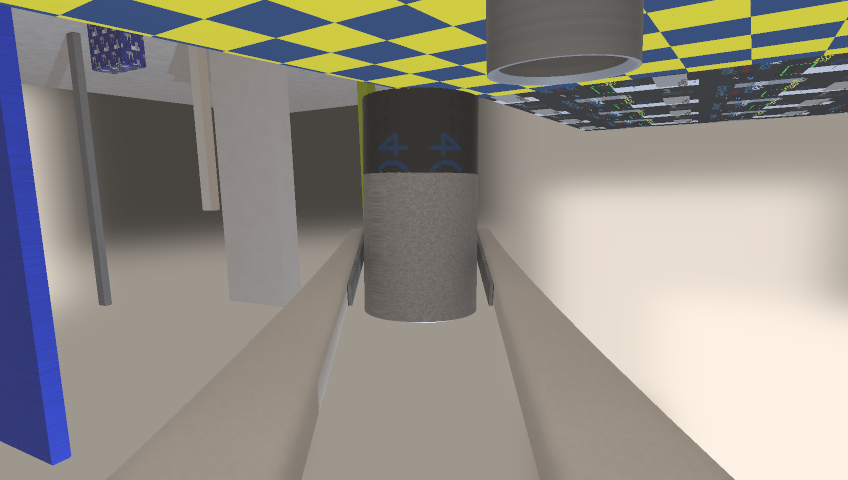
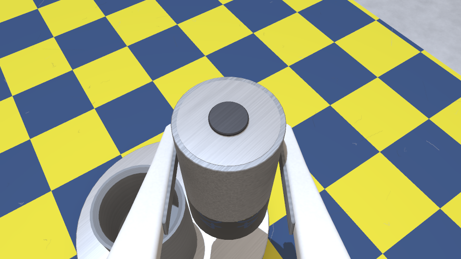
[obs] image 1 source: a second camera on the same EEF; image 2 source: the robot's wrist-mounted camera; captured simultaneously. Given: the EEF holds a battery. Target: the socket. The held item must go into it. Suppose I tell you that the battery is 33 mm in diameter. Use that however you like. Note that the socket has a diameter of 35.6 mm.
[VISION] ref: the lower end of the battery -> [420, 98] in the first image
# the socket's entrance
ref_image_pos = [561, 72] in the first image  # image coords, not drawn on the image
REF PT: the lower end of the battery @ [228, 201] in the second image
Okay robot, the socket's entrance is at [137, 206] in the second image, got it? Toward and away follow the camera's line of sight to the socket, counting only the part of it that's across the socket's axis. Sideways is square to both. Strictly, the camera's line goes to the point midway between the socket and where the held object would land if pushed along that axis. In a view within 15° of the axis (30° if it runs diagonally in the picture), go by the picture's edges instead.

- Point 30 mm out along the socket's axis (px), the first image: [560, 178]
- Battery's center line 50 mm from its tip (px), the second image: [228, 139]
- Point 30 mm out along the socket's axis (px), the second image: [119, 174]
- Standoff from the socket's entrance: 6 mm
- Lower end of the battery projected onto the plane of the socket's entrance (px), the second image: [229, 207]
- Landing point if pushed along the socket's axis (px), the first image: [419, 76]

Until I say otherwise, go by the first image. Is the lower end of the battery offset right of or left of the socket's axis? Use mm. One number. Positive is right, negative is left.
-40

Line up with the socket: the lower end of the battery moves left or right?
Right

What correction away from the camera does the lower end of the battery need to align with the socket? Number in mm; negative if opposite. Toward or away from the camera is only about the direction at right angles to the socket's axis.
7

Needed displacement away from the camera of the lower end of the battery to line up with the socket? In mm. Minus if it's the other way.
7

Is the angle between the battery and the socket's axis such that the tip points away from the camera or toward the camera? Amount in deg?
Away, 2 deg

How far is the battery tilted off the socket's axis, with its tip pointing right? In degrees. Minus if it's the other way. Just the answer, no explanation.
2

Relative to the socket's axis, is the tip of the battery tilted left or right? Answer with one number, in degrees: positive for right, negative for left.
2

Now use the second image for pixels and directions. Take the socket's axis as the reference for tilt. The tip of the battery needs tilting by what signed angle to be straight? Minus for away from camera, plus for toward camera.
+2°

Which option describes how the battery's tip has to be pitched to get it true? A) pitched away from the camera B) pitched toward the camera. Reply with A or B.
B
